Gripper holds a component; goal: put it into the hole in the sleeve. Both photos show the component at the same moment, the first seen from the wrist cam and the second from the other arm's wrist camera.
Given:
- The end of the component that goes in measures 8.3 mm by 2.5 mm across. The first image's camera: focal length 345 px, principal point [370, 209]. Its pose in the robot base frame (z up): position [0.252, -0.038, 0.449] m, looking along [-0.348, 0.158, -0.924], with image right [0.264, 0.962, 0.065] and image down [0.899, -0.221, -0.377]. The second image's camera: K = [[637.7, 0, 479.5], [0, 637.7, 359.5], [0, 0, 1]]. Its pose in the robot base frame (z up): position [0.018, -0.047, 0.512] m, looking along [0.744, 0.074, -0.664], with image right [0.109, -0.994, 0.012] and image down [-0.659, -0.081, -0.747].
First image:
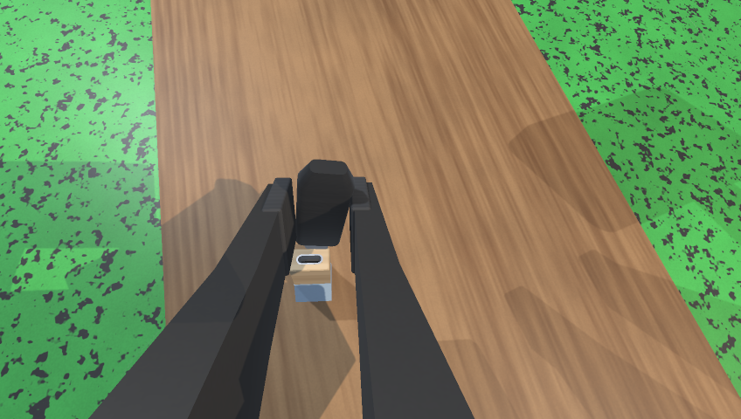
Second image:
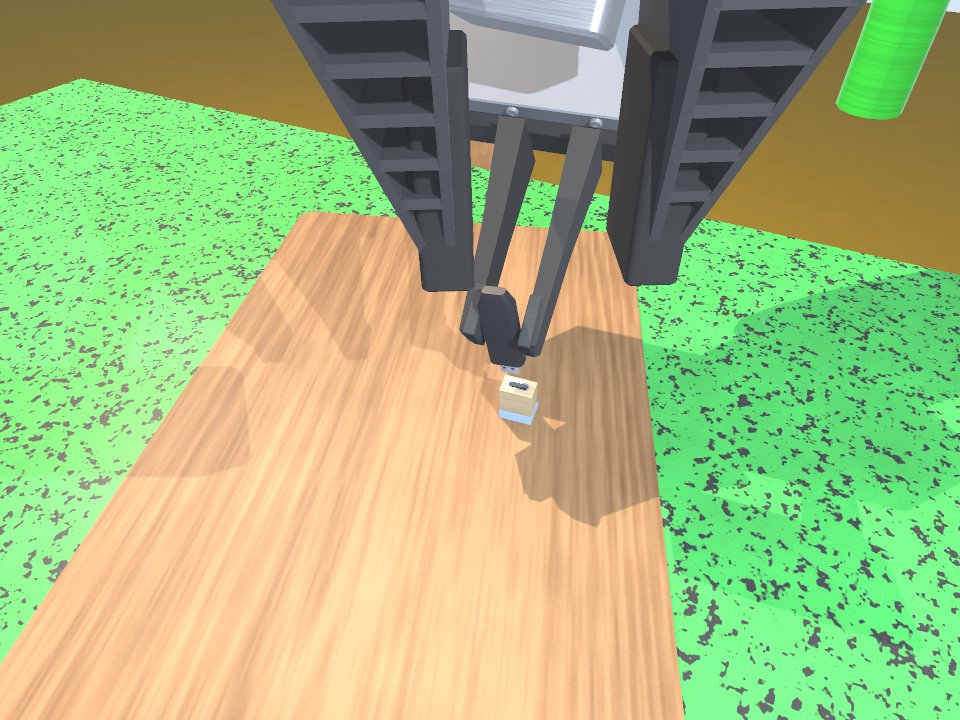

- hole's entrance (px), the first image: [309, 259]
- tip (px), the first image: [316, 246]
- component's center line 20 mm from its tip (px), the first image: [320, 218]
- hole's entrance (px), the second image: [518, 385]
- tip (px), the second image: [510, 371]
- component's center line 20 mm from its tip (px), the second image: [503, 338]
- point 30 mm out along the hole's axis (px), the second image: [518, 339]
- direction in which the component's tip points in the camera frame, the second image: [0.17, 0.67, 0.73]
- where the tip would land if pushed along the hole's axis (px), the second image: [510, 385]
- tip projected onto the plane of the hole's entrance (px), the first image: [318, 257]

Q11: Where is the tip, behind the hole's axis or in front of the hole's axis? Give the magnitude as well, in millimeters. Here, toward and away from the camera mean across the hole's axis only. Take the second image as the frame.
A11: 0 mm

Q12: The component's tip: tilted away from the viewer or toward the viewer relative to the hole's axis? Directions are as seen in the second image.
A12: toward

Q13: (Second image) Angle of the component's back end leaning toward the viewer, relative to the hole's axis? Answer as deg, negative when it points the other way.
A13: -3

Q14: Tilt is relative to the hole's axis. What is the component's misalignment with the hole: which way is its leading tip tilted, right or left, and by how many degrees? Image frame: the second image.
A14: Right, 8 degrees

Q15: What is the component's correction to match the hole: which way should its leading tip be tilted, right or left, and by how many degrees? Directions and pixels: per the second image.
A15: Left, 8 degrees

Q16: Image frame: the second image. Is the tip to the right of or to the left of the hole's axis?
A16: left

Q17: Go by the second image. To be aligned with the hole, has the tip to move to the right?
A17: yes

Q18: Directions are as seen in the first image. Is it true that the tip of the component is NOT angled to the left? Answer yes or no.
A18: no

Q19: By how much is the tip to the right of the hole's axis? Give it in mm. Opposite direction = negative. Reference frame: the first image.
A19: 3
